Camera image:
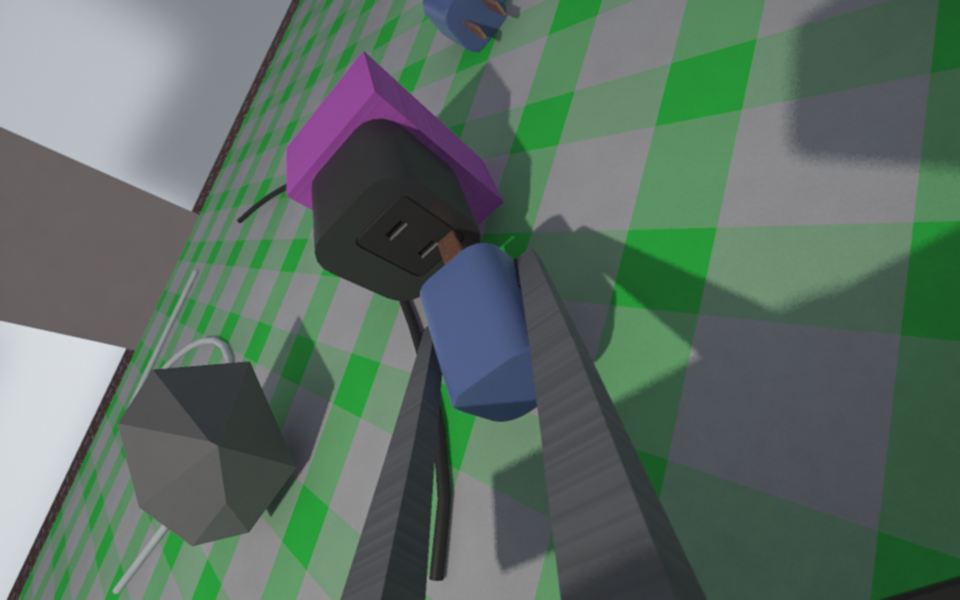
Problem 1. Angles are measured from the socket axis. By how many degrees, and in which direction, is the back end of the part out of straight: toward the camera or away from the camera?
1.6°, toward the camera

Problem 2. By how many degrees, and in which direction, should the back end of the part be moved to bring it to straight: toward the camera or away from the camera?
1.6°, away from the camera

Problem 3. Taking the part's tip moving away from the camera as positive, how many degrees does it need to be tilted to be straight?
-1.6°

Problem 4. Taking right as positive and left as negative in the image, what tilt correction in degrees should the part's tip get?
1.7°

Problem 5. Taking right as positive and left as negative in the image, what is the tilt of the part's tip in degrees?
-1.7°

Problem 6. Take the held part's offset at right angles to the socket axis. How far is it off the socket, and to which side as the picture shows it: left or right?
13.1 mm to the right

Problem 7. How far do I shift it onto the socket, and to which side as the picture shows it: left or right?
13.1 mm to the left

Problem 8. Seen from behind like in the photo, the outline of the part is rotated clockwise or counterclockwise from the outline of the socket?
clockwise

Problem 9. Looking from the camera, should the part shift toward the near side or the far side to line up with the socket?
Near side

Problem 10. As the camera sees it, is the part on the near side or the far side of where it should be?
the far side
